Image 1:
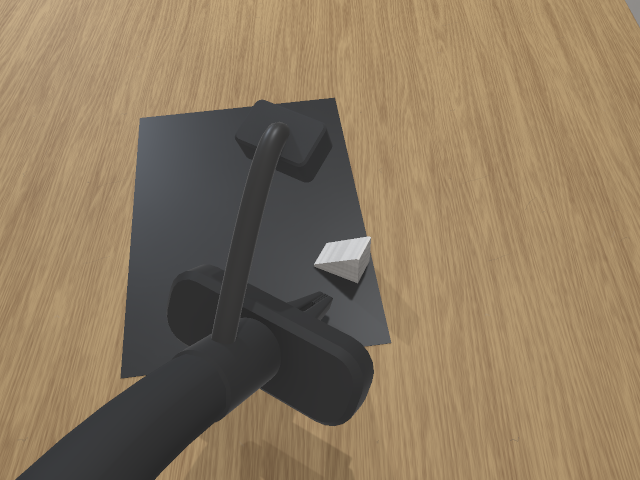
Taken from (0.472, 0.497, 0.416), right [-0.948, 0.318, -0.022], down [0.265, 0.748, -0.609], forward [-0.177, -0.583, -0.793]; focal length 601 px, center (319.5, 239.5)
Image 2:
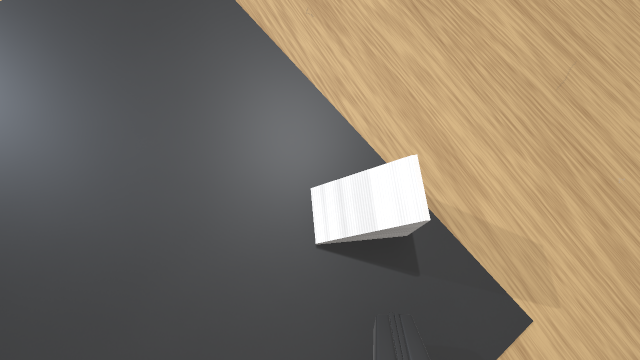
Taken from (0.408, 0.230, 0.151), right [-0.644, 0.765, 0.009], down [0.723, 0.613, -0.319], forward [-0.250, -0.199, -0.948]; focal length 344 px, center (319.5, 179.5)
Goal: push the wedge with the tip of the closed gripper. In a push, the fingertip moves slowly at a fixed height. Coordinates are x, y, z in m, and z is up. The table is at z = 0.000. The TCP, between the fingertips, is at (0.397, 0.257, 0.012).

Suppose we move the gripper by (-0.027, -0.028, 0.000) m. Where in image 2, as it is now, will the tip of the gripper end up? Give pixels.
(376, 217)

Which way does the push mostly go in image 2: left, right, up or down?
up

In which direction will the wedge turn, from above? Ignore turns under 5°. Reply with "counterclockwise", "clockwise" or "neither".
neither
